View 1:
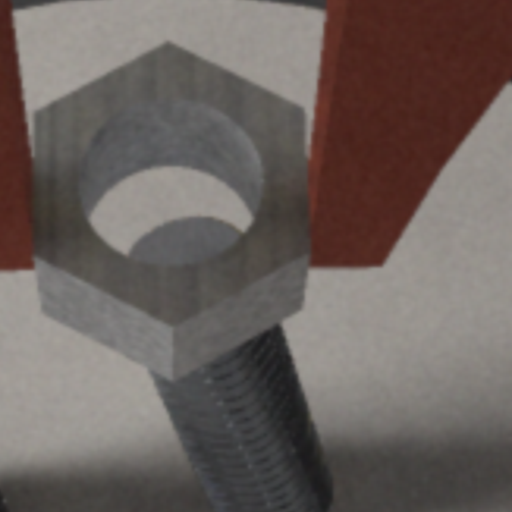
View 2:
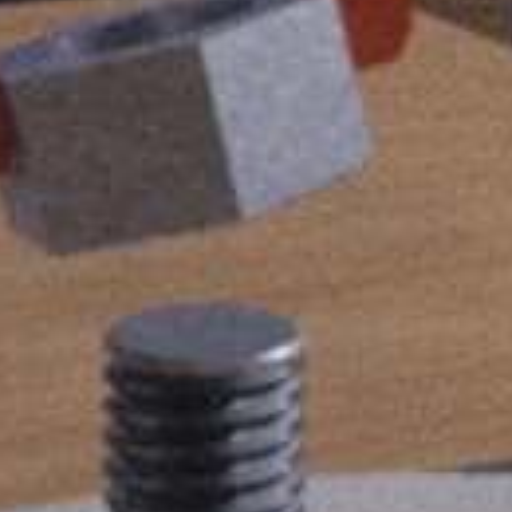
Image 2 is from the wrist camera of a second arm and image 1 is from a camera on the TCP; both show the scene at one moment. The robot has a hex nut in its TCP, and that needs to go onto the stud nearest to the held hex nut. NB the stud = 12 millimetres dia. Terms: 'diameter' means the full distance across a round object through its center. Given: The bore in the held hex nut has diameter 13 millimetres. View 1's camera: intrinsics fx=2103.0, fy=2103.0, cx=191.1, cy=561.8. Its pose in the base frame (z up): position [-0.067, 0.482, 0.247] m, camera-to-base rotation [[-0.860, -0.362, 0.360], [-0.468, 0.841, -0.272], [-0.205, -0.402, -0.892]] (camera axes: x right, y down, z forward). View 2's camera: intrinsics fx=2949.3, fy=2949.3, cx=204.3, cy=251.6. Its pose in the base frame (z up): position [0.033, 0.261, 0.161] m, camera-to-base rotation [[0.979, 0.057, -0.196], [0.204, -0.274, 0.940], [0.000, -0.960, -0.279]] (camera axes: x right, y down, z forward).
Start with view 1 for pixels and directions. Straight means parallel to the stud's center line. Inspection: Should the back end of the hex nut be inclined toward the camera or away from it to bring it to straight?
The back end should be inclined 11° away from the camera.

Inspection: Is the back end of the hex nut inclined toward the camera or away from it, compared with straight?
The back end is inclined 11° toward the camera.

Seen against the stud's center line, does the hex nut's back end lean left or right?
right

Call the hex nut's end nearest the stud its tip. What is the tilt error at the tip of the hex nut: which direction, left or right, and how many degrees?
Left, 9°

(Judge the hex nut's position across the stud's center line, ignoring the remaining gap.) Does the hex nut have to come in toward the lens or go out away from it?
out

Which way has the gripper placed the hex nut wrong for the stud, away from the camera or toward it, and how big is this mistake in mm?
Toward the camera, 2 mm.
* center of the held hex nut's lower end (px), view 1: [171, 244]
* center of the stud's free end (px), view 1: [186, 276]
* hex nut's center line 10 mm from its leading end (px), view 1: [170, 182]
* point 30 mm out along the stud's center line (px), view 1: [92, 36]
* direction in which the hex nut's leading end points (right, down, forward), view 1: [-0.01, 0.29, 0.96]
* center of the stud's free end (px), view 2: [204, 331]
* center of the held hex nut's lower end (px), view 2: [188, 199]
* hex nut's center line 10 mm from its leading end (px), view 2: [146, 31]
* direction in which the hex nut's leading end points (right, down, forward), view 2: [0.24, 0.95, 0.21]
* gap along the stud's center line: 7 mm
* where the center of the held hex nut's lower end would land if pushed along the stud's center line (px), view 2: [188, 322]
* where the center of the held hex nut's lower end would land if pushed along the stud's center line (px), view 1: [191, 295]

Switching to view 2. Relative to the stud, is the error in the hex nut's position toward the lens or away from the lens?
Away from the lens

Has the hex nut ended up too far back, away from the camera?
Yes
